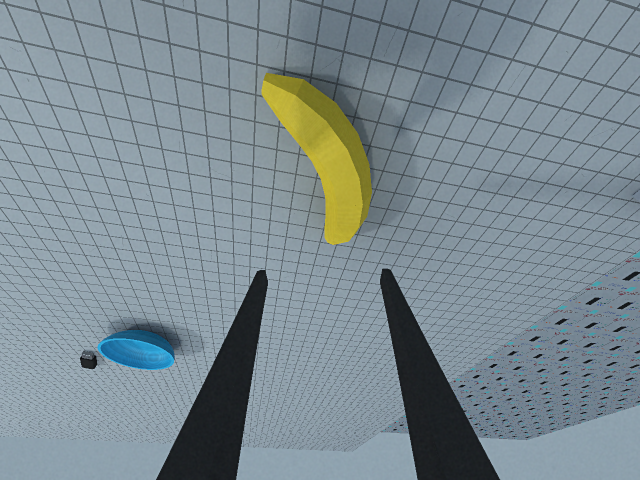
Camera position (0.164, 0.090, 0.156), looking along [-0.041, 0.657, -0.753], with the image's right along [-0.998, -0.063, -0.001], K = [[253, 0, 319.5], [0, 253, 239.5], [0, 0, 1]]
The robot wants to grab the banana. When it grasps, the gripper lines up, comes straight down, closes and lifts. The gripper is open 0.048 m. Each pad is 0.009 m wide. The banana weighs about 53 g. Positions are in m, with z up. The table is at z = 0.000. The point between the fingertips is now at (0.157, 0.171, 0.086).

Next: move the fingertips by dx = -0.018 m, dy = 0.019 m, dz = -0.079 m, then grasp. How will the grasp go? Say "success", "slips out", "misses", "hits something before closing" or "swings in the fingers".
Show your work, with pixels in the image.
Open fingertips: (311, 208) and (379, 207)
Their height above the table: 0.007 m
Way in: clear.
The fingers overlap it by 0.019 m from their tips.
Width at the pads: 0.029 m
Once gripped, the pads press on it head-on.
Weight: about 53 g
Center of mass: (334, 174), 0.031 m horizontally from the middle of where it's gripped
The pads can hold that.
Answer: success

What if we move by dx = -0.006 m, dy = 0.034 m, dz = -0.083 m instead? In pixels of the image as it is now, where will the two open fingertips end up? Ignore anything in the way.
(295, 221) and (359, 220)

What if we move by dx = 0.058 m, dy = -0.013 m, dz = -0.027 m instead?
(147, 207) and (251, 206)

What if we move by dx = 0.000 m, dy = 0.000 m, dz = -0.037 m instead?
(277, 222) and (368, 221)

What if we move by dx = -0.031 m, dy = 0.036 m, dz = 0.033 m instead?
(335, 396) and (450, 395)

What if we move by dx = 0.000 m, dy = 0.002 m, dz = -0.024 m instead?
(274, 241) and (371, 240)

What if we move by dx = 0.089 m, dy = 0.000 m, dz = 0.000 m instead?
(47, 266) and (164, 265)

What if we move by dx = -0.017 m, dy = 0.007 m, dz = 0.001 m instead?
(307, 289) and (417, 288)

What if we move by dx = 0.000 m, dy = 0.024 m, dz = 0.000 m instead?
(270, 308) and (369, 307)
